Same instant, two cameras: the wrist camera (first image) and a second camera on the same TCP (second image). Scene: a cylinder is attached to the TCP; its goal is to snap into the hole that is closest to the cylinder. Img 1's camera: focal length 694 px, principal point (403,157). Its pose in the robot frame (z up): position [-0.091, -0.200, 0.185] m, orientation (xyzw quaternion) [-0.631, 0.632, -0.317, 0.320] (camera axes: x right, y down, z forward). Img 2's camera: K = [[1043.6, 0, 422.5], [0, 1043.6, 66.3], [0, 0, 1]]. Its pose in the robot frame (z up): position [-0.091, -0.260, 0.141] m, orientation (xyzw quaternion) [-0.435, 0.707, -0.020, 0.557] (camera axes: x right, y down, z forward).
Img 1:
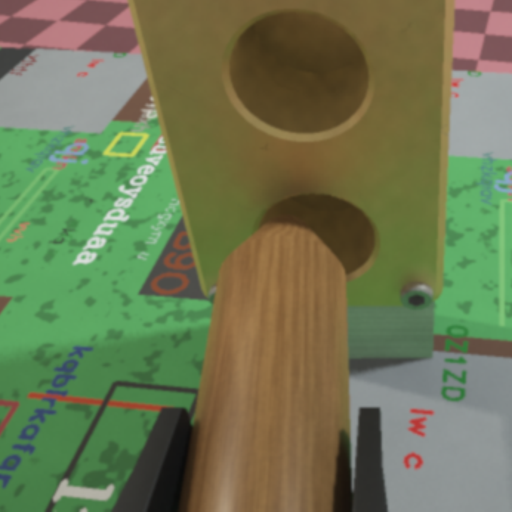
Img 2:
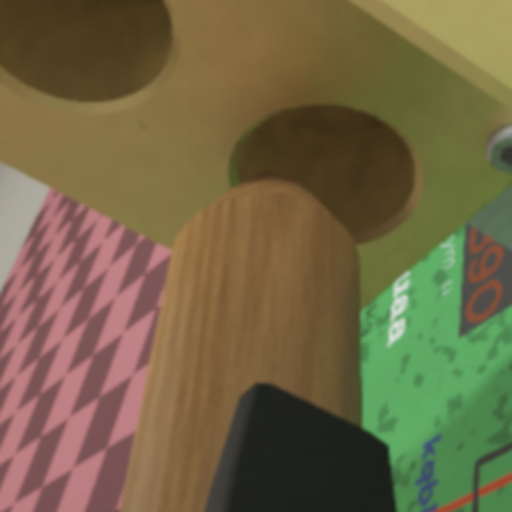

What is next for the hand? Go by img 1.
Swing the cylinder's tail end 5.1° to the left, pivoting on its tip. Move the cylinder 6.0 mm to the right and 3.3 mm away from the viewer. Then push it straight in.
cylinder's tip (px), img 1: (286,230)
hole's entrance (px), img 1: (316,242)
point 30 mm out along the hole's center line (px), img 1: (297,372)
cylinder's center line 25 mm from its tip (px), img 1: (278,337)
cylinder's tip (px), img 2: (272,194)
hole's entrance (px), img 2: (326,179)
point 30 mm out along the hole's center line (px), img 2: (305,375)
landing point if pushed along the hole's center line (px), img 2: (273,185)
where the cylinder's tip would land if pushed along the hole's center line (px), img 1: (287,224)
